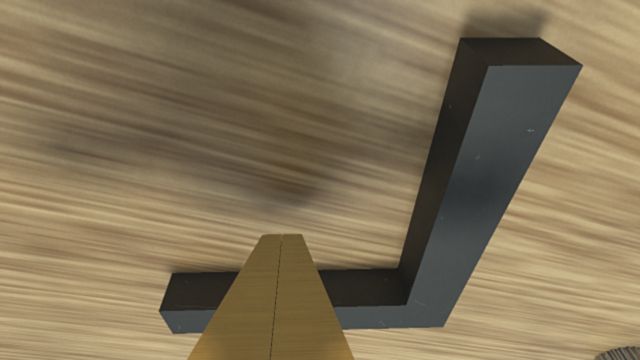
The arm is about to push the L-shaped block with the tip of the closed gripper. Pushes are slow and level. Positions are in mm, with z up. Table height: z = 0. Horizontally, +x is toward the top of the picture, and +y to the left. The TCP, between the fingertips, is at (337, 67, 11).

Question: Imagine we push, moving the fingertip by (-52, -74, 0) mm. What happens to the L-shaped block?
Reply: It slides along with almost no turn.
